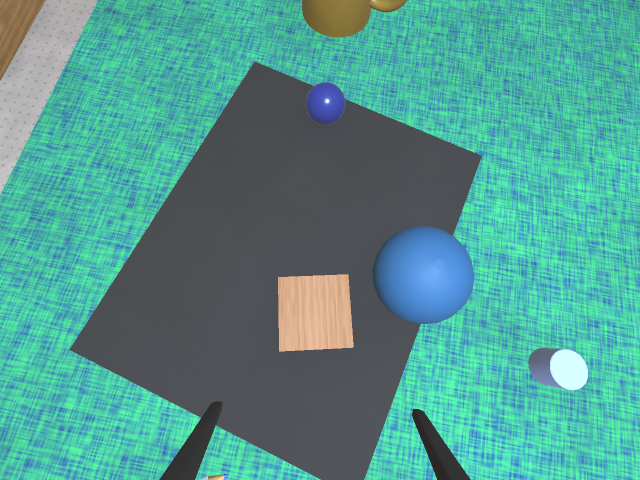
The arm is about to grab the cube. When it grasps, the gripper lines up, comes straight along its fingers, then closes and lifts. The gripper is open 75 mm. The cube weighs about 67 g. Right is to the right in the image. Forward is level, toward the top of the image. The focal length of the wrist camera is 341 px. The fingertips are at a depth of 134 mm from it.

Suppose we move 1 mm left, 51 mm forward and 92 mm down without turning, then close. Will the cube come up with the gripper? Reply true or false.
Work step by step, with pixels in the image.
Open fingertips: [257, 299] and [365, 304]
Their height above the table: 40 mm
Way in: clear.
The fingers overlap it by 10 mm from their tips.
Width at the pads: 48 mm
Once gripped, the pads press on it about 5° from head-on.
Weight: about 67 g
Center of mass: [314, 313]
The pads can hold that.
Answer: true
